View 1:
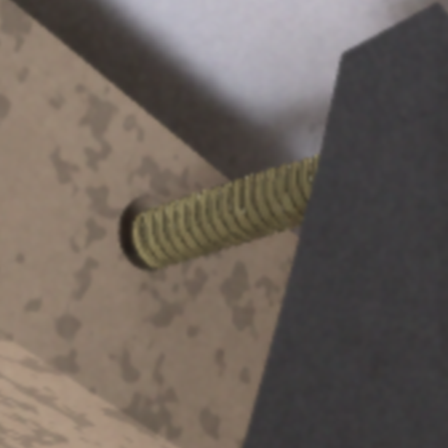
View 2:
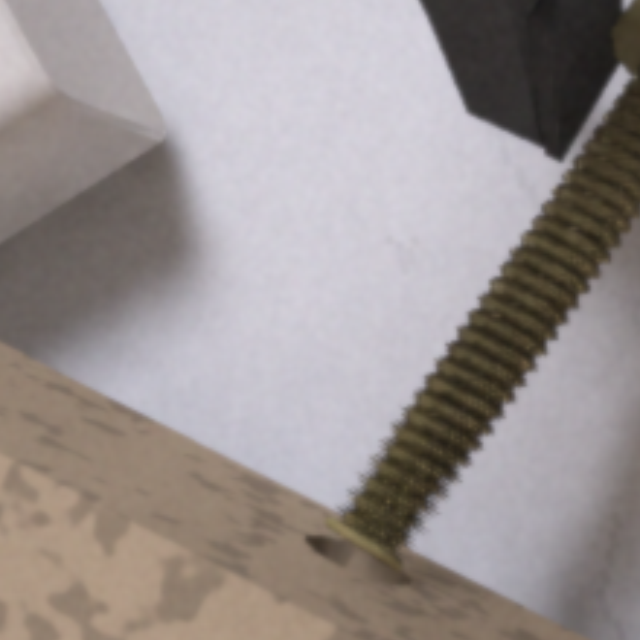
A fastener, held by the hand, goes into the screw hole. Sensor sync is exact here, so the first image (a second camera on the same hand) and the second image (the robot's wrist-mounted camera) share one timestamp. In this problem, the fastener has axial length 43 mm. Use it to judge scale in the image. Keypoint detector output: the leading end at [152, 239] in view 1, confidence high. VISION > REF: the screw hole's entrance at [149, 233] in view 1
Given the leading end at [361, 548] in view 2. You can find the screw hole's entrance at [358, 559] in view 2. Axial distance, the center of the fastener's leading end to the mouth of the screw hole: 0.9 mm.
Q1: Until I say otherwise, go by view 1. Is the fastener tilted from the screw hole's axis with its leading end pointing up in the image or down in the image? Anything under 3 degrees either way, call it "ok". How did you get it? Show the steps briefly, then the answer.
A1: Leading end at [152, 239]
10 mm back along its center line: [237, 212]
If it were straight, that would be at [222, 231]
The difference has a component of 17.0 px up in the image
At about 10.97 px/mm, that's 17.0 / 10.97 = 1.5 mm
Its back end leans asin(1.5 / 10) = 9° that way, so its leading end points down in the image
=> Down

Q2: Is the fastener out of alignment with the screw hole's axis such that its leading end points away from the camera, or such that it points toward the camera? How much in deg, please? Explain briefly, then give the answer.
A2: Leading end at [152, 239]
10 mm back along its center line: [237, 212]
If it were straight, that would be at [222, 231]
The difference has a component of 19.8 px away from the camera
At about 8.33 px/mm, that's 19.8 / 8.33 = 2.4 mm
Its back end leans asin(2.4 / 10) = 14° that way, so its leading end points toward the camera
=> Toward, 14 degrees
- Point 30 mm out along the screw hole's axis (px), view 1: [378, 205]
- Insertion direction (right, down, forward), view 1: [-0.77, 0.11, 0.63]
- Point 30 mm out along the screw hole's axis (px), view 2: [556, 129]
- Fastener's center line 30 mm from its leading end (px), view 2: [617, 172]
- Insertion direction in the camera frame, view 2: [-0.43, 0.90, 0.06]
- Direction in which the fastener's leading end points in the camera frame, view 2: [-0.53, 0.83, -0.19]
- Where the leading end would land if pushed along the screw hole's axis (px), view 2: [355, 561]
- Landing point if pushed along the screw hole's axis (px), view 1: [146, 240]
